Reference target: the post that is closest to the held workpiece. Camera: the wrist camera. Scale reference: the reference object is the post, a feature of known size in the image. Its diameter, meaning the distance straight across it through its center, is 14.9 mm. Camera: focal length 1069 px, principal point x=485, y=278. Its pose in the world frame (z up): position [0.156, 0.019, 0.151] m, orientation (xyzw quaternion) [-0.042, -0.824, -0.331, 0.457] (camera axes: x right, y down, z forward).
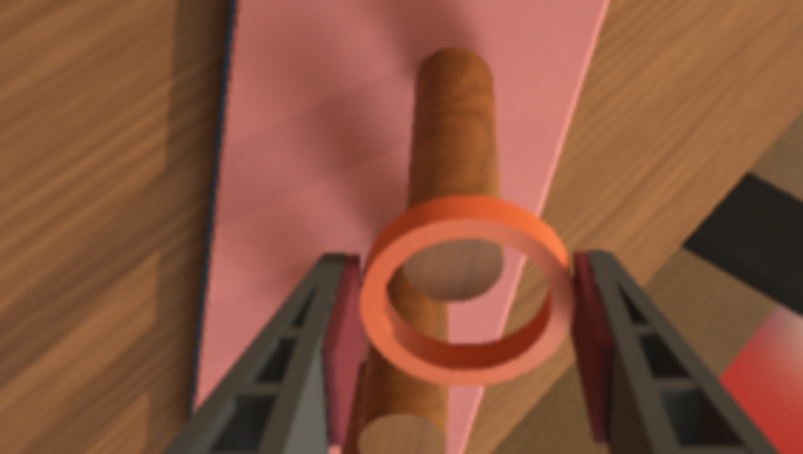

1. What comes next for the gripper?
It's lined up and straight, so push it straight on.
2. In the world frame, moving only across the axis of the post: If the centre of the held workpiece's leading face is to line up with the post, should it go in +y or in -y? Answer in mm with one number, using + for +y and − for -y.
-0.9
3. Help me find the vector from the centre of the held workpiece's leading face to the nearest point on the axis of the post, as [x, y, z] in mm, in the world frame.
[1.4, -0.9, -1.8]
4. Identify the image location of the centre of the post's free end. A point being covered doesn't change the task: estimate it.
x=453, y=263
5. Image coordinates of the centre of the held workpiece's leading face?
x=467, y=281
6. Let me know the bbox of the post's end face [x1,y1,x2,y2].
[402, 221, 503, 302]
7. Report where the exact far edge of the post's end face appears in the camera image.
x=453, y=302
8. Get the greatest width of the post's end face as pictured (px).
101
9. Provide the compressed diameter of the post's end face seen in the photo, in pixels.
81
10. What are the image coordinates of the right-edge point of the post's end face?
x=503, y=263
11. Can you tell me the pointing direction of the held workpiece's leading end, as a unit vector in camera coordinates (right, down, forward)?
[-0.02, -0.60, 0.80]
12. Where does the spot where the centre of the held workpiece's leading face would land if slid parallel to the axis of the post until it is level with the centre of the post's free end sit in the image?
x=467, y=270
